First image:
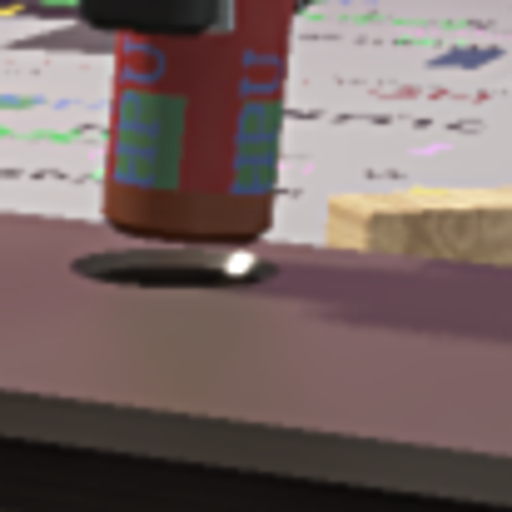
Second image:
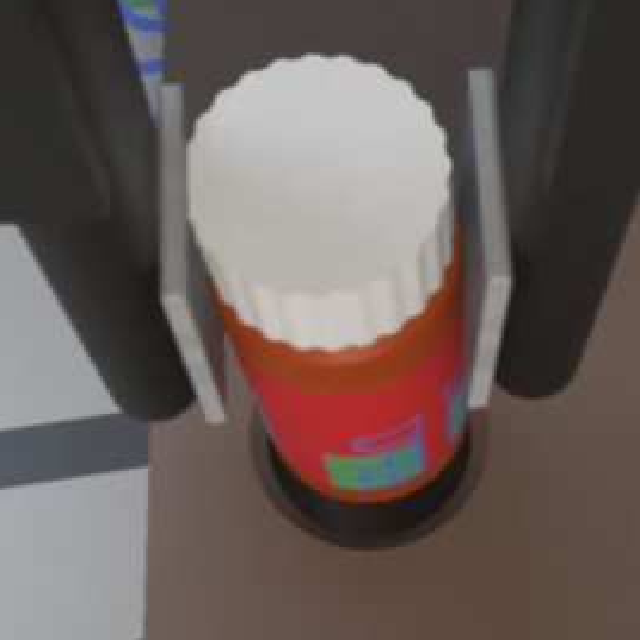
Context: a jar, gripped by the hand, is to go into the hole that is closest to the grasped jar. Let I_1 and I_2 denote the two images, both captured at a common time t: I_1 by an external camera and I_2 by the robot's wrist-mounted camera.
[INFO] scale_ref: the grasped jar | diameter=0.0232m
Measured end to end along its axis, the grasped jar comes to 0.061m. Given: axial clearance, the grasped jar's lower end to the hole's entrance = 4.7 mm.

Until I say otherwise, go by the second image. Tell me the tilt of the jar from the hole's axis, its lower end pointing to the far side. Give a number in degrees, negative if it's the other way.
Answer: -2.3
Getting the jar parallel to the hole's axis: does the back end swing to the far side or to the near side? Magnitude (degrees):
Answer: 2.3° to the near side
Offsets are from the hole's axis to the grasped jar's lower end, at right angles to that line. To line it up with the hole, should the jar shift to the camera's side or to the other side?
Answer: the camera's side
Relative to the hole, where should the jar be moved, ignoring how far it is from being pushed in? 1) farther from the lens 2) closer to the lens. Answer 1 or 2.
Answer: 2
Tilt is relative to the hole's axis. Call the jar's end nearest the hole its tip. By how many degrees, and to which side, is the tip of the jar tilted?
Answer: 3.4° to the right
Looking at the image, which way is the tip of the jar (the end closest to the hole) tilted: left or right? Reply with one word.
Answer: right
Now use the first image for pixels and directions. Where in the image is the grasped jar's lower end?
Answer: (185, 234)
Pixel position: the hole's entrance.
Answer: (175, 268)
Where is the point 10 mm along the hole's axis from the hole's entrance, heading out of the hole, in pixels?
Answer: (177, 194)
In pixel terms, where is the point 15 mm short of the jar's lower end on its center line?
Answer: (195, 123)
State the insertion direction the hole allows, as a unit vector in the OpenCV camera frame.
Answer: [-0.04, 1.00, 0.06]
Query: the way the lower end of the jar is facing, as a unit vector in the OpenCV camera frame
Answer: [-0.10, 1.00, 0.02]
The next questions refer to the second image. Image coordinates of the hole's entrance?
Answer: (369, 432)
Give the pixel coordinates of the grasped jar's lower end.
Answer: (369, 410)
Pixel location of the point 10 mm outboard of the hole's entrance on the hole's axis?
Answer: (368, 408)
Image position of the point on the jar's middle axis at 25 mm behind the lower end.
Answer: (351, 332)
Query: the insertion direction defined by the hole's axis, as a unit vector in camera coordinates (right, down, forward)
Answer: [-0.04, 0.29, 0.96]
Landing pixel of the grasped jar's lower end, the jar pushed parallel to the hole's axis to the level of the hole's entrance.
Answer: (369, 421)
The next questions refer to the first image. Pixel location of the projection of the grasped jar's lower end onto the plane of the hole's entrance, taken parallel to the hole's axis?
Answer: (184, 269)
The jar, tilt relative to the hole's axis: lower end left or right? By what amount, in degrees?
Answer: 3.5° left
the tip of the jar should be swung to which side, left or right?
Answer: right
